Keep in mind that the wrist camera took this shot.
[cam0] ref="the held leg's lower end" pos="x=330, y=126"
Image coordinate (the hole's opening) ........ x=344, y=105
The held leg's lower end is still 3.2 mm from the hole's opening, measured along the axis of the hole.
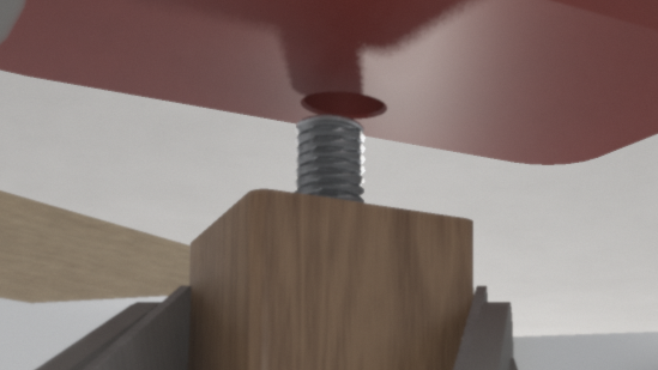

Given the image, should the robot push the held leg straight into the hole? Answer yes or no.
No. Tilt the held leg's rear end 4° away from the camera, pivoting on its tip. Move the held leg 2 mm right. Then push it straight in.
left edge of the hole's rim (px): x=304, y=103
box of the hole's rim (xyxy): [304, 92, 384, 118]
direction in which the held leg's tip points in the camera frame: [-0.03, -0.98, 0.19]
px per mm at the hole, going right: 7.0
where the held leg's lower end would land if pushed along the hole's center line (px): x=330, y=105
